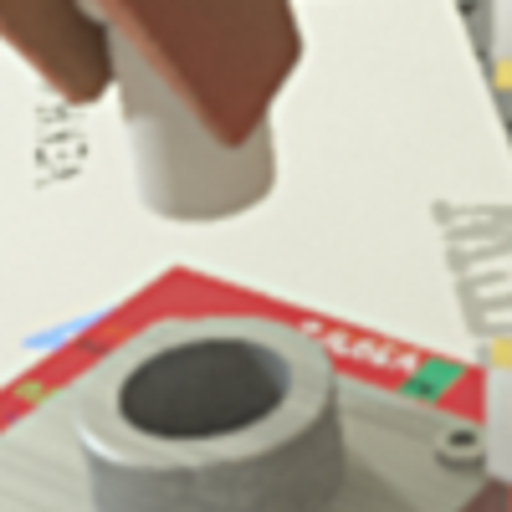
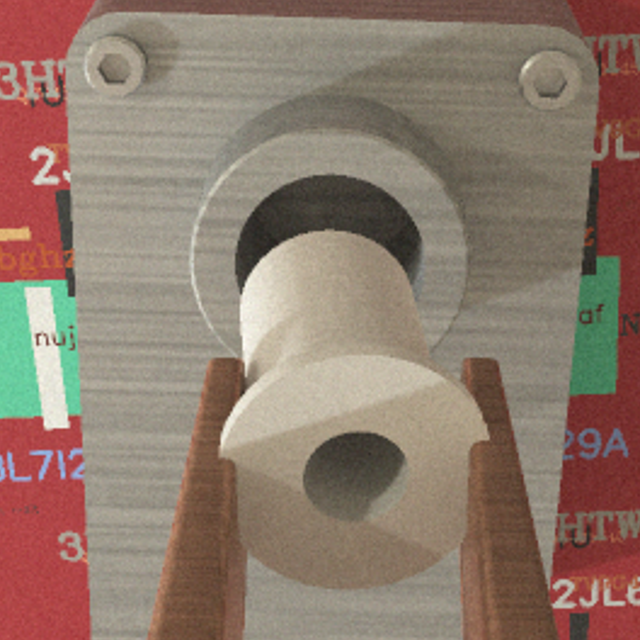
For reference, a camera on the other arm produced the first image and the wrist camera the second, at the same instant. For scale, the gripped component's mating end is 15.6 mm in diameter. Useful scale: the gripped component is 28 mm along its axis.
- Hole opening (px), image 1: (205, 387)
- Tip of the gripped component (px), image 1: (205, 179)
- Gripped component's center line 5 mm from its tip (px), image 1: (200, 141)
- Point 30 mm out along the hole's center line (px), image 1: (166, 156)
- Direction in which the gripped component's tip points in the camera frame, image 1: [0.01, 0.81, 0.59]
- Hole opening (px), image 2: (330, 266)
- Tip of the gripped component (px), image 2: (327, 310)
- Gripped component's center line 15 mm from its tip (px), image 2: (341, 393)
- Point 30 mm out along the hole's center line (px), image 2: (326, 390)
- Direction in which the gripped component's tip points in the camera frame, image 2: [-0.09, -0.53, 0.84]
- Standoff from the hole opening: 24.4 mm
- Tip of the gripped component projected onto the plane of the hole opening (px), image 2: (330, 217)
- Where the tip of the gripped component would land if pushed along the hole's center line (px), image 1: (234, 363)
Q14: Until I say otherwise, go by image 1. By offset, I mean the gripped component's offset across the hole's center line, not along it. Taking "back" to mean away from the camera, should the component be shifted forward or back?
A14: forward
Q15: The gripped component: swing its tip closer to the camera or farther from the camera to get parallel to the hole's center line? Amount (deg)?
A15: 7° closer
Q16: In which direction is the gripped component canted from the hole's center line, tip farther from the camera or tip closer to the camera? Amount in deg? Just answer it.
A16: 7° farther
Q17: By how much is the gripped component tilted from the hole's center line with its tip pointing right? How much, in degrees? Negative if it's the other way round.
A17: -1
